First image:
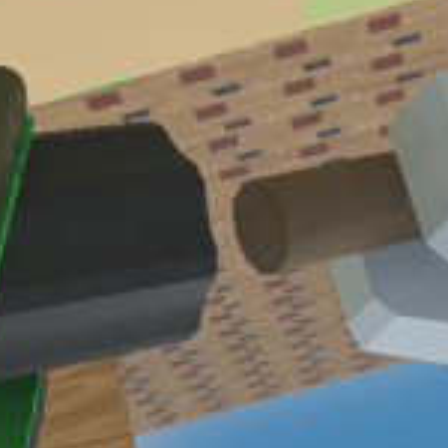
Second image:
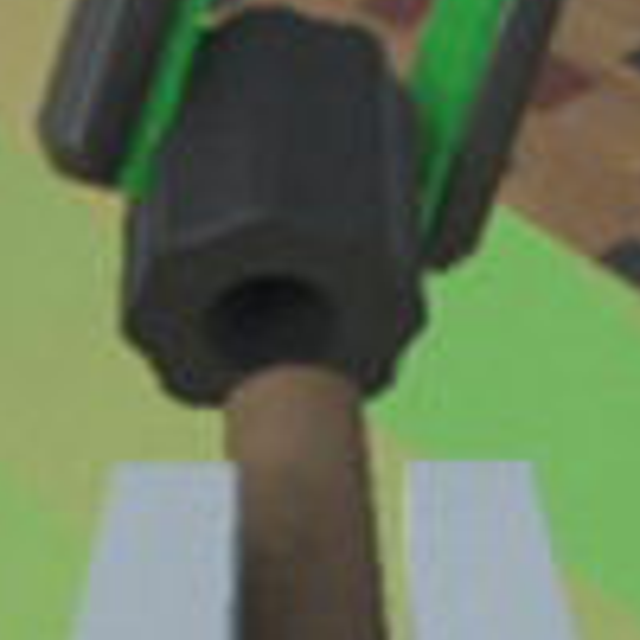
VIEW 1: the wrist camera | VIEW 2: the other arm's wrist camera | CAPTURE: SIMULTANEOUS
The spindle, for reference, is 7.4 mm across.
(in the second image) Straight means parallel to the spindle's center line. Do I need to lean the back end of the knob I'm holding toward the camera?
Yes.

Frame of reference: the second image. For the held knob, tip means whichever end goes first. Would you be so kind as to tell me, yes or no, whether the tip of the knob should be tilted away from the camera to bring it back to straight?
Yes

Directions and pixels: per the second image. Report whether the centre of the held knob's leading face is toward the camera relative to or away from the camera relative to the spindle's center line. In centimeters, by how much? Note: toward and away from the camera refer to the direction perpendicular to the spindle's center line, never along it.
Away, 0.17 cm

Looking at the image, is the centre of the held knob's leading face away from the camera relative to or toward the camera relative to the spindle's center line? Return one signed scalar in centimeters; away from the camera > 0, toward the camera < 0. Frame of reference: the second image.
0.17
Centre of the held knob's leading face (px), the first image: (156, 233)
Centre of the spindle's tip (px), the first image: (260, 227)
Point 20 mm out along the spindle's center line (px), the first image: (21, 281)
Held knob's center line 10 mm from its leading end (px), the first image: (35, 252)
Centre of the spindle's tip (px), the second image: (294, 415)
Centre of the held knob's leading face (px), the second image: (272, 325)
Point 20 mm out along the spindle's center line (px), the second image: (271, 153)
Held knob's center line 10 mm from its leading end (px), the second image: (273, 201)
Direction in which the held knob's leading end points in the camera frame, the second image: [-0.01, 0.80, -0.60]
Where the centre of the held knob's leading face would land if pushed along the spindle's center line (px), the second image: (282, 438)
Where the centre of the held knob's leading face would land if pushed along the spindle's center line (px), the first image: (247, 213)

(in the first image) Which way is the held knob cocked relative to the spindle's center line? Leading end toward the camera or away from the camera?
Away

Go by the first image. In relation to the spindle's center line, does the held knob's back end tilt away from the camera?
No
